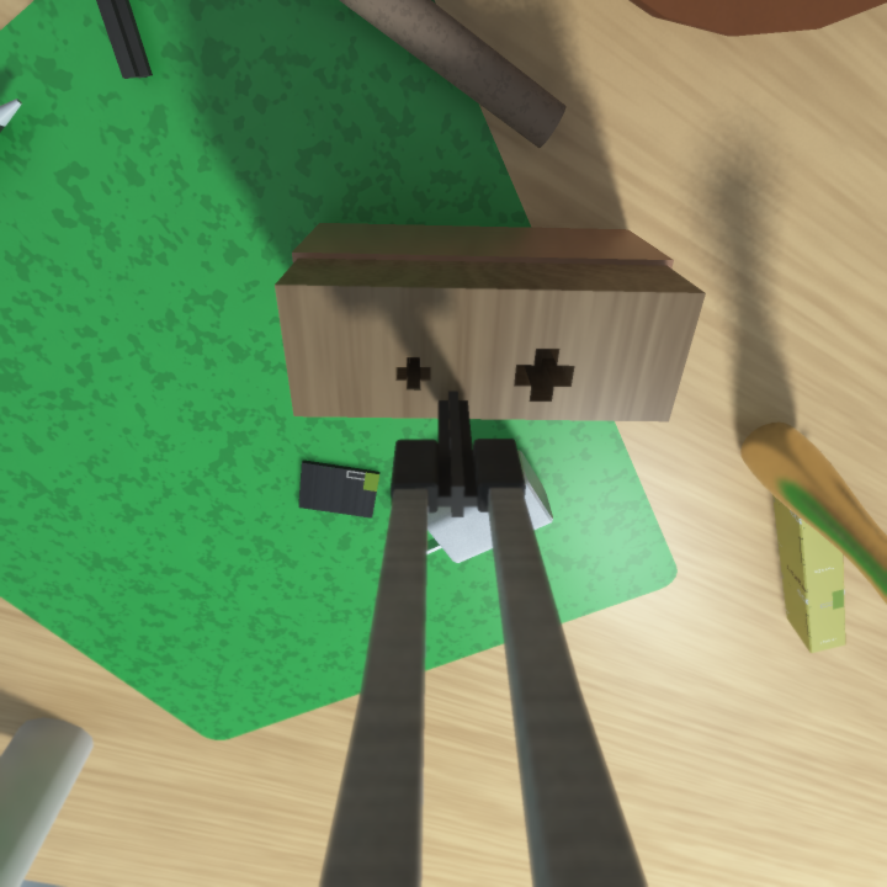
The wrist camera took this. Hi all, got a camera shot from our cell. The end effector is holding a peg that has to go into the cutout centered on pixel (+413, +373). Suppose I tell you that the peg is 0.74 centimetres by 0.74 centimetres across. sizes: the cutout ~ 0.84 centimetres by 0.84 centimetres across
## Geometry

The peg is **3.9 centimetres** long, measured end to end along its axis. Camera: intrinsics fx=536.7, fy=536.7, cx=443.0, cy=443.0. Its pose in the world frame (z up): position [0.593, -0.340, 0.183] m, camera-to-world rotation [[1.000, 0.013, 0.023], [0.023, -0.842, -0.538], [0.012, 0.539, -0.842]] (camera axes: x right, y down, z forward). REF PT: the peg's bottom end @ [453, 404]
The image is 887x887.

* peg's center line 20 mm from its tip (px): [455, 447]
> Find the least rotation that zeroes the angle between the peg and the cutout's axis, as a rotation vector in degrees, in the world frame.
[0, 0, 0]
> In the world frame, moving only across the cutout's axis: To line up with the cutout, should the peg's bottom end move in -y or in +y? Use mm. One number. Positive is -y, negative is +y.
-7.5
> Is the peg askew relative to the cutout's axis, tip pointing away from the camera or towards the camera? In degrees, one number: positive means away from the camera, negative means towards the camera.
0
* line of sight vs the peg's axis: 28 degrees
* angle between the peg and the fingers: 1 degree
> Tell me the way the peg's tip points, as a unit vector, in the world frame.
[0.01, -0.01, -1.00]
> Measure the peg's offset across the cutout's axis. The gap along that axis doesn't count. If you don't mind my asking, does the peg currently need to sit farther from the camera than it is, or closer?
closer
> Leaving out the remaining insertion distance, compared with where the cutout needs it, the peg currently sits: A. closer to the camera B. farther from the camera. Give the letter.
B
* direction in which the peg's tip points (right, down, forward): [-0.01, -0.53, 0.85]
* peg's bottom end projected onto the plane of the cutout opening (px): [452, 401]
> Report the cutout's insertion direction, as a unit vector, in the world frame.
[0.00, 0.00, -1.00]
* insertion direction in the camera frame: [-0.01, -0.54, 0.84]
